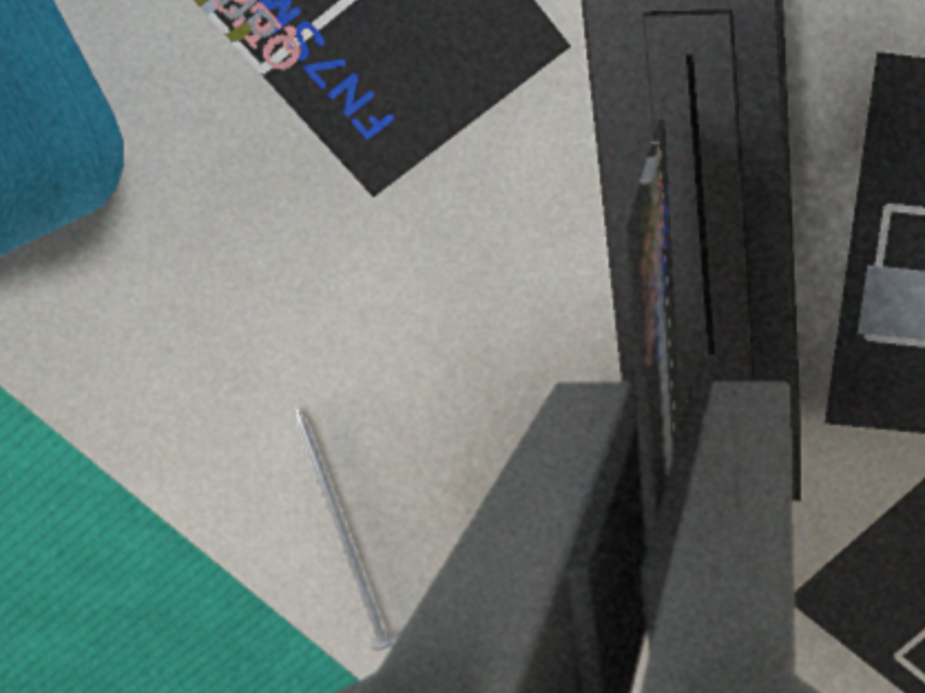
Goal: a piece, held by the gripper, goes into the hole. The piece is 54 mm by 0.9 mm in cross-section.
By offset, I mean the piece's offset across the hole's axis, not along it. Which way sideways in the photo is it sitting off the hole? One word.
left
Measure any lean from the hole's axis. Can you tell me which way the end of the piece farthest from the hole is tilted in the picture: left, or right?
Right
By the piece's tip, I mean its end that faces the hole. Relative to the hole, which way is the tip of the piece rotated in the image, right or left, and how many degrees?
Left, 3.2 degrees
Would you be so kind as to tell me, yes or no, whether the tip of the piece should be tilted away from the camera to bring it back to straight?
No
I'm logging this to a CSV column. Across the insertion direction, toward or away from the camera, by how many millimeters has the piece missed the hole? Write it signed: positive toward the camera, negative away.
-5.5
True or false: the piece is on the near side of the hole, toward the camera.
False
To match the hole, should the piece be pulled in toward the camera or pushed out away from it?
Pulled in
